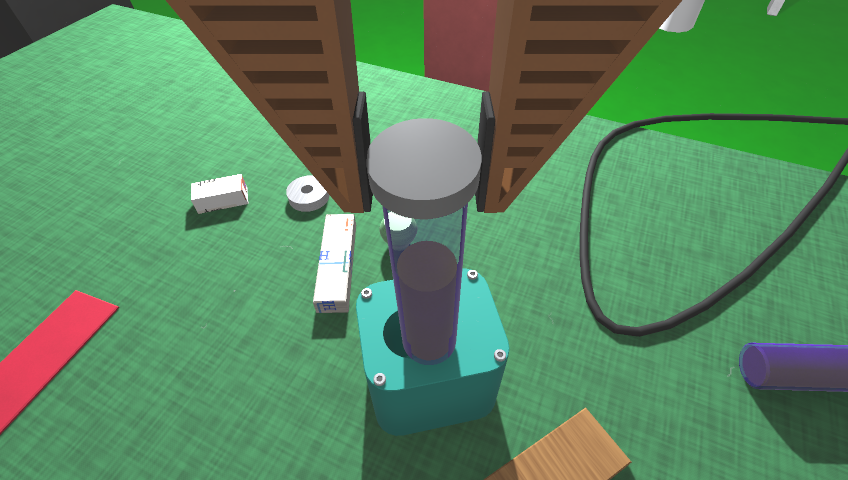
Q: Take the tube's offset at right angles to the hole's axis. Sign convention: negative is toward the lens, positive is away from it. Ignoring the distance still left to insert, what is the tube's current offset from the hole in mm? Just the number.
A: -5.5

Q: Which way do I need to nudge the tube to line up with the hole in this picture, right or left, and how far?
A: Left, 7.0 mm

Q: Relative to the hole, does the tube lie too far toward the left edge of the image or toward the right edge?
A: It lies too far toward the right edge.

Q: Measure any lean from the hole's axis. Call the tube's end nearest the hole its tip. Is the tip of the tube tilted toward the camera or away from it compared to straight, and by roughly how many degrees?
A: Away from the camera, 4.7°

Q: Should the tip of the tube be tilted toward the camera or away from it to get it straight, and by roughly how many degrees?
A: Toward the camera, 4.7°
